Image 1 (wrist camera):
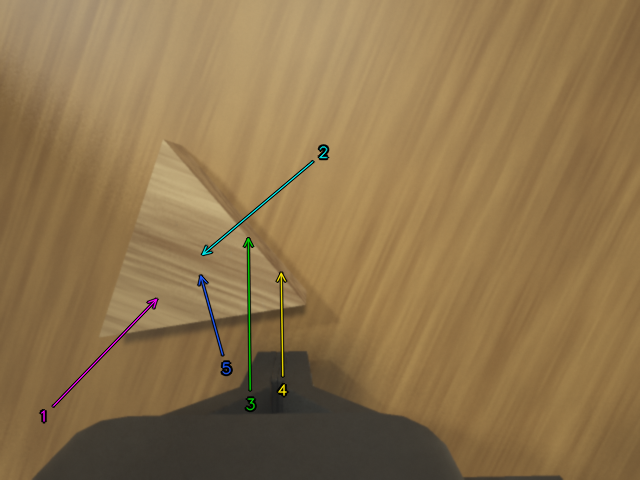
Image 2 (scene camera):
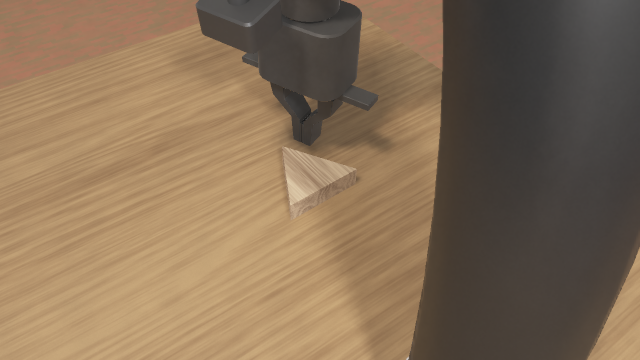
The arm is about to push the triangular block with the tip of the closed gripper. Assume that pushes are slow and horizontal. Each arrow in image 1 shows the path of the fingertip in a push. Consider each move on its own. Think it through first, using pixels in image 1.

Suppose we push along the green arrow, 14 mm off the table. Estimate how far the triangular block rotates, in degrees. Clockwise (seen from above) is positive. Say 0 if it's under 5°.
Center of mass: (197, 257)
Path: (250, 390) to (248, 238)
Looking along the push, its line passes 18 mm right of the center of mass.
Pushing on the right turns it counterclockwise.
Answer: -46

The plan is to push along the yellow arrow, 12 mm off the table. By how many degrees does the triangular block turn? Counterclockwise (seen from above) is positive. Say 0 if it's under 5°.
Center of mass: (197, 257)
Path: (282, 376) to (281, 273)
Looking along the push, its line passes 28 mm right of the center of mass.
Pushing on the right turns it counterclockwise.
Answer: 29
